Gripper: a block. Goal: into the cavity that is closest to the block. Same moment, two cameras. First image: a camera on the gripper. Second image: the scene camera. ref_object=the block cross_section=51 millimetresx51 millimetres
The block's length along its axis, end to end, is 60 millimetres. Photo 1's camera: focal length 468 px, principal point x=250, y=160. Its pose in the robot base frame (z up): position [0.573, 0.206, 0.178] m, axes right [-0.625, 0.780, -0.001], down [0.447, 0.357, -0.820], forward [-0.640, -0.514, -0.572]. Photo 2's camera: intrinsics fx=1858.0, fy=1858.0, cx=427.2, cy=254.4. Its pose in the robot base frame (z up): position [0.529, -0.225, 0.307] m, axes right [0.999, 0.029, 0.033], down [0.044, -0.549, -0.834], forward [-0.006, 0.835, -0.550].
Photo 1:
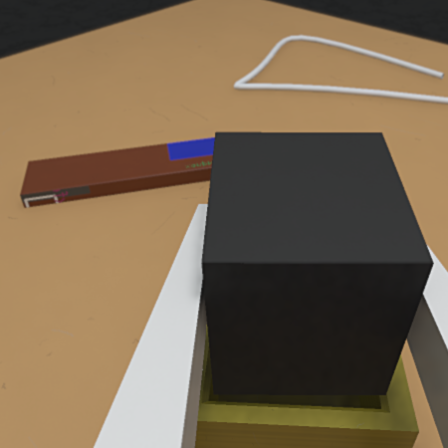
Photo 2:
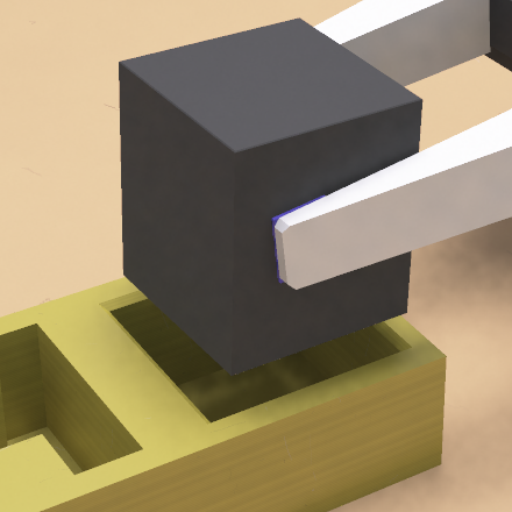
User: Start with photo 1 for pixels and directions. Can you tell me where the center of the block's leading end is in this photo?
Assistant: x=293, y=319
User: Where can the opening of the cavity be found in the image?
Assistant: x=292, y=326
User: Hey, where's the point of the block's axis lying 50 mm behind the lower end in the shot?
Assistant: x=304, y=212
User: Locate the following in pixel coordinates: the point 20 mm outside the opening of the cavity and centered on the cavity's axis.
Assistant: x=295, y=289
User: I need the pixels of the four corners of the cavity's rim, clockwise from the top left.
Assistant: x=224, y=266, x=358, y=271, x=382, y=405, x=208, y=397
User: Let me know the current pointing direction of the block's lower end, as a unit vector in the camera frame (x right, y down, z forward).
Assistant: [0.00, 0.79, 0.61]
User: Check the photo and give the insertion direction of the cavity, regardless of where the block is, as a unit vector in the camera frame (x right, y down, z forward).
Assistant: [0.00, 0.82, 0.57]
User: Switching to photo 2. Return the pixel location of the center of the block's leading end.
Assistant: x=264, y=294
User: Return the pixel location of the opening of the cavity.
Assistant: x=253, y=325
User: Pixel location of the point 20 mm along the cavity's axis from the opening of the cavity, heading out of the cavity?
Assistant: x=251, y=258
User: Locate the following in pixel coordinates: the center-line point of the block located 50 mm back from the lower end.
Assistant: x=268, y=116
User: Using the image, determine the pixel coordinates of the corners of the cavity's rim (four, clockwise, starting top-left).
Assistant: x=108, y=305, x=290, y=245, x=401, y=345, x=210, y=417
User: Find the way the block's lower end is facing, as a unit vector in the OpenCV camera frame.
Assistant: [-0.07, 0.85, 0.52]
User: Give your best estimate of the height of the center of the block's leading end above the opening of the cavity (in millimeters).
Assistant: 8.3 mm
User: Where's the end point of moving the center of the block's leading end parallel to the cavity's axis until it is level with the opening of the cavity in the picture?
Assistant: x=264, y=321
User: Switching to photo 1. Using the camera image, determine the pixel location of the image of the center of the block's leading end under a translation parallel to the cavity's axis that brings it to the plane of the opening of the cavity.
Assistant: x=292, y=334
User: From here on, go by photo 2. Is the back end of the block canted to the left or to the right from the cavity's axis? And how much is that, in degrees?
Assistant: Right, 2.1 deg
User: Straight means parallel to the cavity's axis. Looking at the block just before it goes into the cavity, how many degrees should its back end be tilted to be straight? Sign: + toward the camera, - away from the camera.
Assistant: +1.5°
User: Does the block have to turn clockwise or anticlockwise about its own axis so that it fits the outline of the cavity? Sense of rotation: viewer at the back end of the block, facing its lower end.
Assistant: Clockwise
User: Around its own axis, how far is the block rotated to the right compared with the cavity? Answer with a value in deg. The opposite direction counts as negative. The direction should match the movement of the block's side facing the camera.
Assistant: +2.7
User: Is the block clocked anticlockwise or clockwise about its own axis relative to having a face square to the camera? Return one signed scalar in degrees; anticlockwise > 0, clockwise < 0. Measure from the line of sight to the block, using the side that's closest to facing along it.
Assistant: +33.6
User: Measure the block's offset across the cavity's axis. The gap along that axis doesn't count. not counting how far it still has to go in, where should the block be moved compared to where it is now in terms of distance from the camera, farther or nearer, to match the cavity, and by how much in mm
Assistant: nearer, 1.4 mm
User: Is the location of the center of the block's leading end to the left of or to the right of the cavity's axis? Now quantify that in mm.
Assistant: Right, 2.8 mm
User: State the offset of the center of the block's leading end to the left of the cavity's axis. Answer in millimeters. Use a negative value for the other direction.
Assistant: -2.8
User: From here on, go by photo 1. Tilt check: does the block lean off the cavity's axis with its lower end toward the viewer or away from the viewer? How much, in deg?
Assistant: Away, 2.6 deg
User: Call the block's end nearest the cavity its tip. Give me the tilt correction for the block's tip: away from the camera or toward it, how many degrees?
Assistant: Toward the camera, 2.6°
